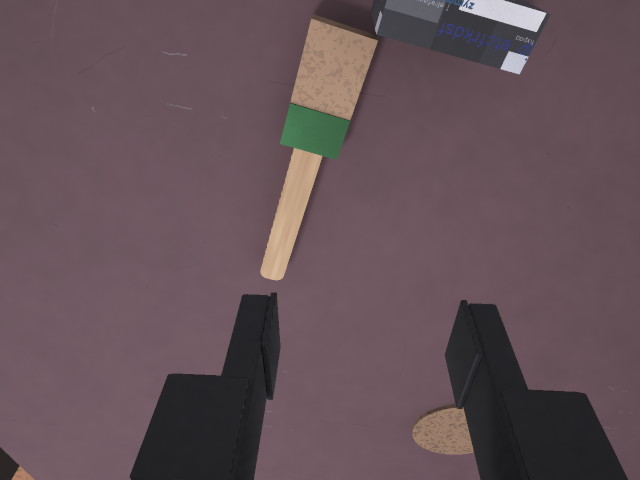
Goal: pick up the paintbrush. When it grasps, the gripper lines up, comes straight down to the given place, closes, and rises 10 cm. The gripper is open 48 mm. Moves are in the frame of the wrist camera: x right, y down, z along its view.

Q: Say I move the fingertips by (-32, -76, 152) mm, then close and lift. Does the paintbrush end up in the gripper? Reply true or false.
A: false
